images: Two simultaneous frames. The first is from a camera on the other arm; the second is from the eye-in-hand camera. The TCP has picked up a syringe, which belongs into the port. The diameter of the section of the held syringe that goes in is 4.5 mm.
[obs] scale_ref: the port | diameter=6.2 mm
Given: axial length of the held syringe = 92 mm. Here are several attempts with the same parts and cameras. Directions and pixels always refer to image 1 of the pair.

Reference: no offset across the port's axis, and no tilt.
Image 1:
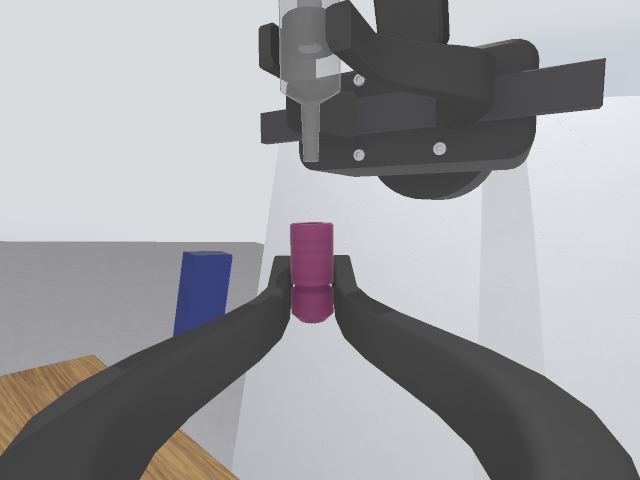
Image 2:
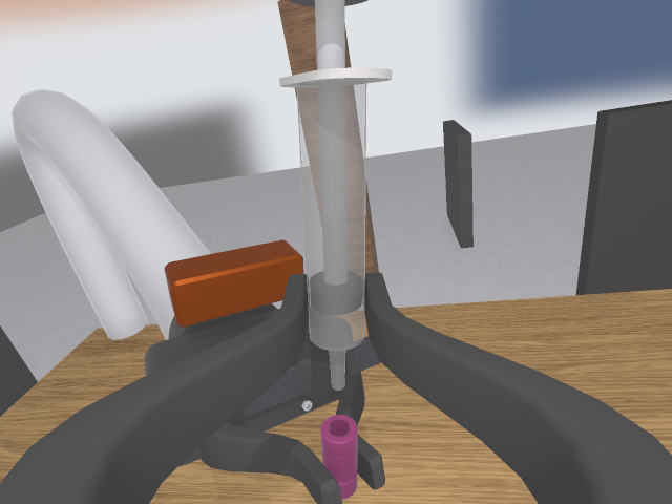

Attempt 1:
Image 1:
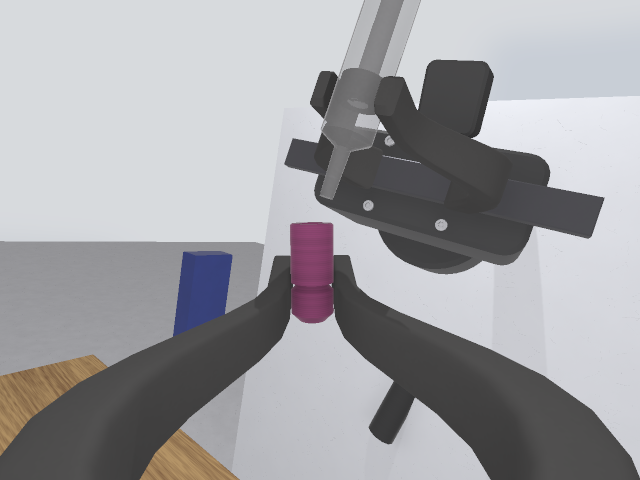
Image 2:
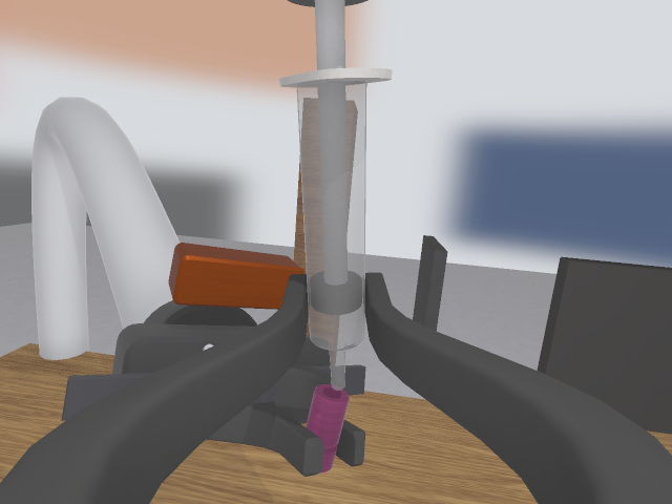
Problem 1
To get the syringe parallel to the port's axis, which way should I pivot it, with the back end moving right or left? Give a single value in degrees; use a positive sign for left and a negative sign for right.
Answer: +19

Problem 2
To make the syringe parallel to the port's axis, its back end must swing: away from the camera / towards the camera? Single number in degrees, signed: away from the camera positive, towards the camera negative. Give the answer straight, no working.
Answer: -6

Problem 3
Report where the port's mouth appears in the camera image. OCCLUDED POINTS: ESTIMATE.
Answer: (311,223)

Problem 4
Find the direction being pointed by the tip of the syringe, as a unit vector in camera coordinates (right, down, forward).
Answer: [-0.32, 0.95, 0.00]

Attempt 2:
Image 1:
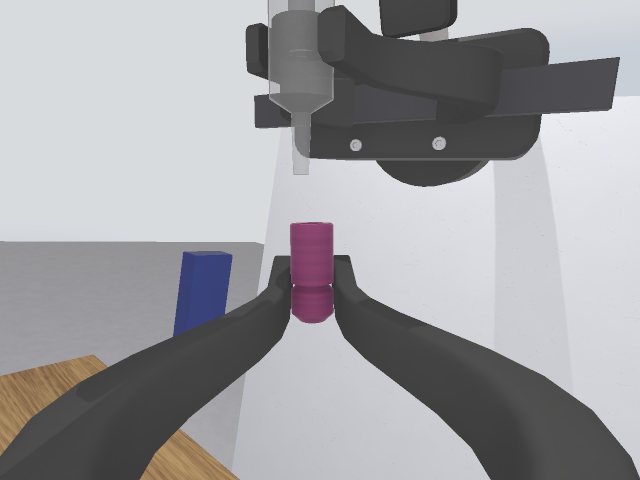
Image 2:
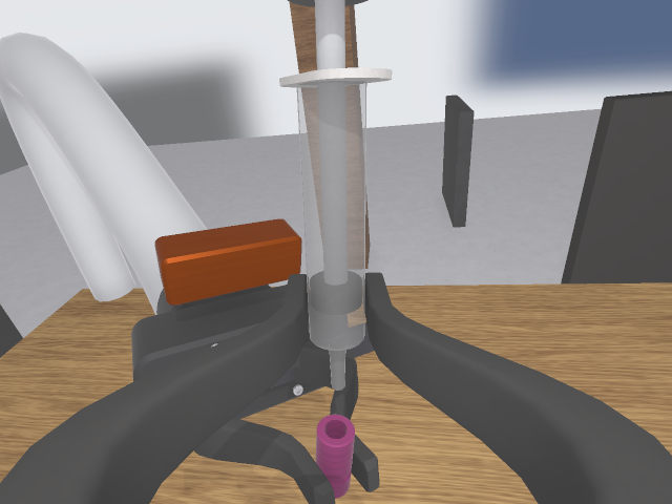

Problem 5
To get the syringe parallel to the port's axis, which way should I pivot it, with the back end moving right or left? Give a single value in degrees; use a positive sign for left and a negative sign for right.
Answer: +1

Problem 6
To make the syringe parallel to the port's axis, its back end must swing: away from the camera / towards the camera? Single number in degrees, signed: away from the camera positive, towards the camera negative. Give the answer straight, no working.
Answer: +6

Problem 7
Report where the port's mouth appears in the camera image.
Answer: (311,223)

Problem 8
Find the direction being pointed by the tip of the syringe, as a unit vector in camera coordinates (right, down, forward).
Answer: [-0.01, 0.98, 0.20]
